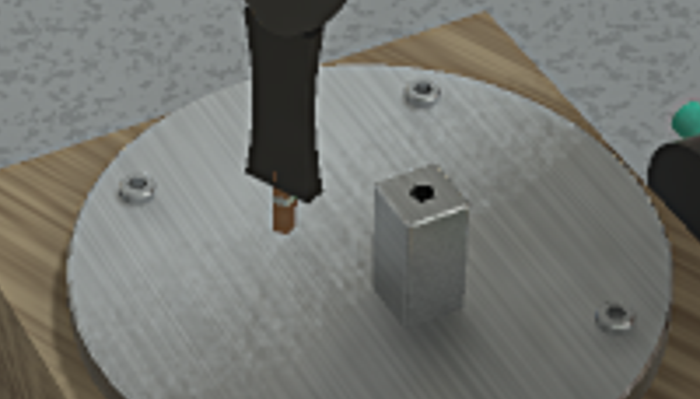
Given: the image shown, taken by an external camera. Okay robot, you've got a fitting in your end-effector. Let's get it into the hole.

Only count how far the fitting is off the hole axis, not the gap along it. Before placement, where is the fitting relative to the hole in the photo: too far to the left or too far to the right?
It's too far to the left.
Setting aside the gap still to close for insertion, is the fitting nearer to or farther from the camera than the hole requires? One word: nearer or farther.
nearer
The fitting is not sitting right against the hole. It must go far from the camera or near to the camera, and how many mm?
Far from the camera, by 10.1 mm.
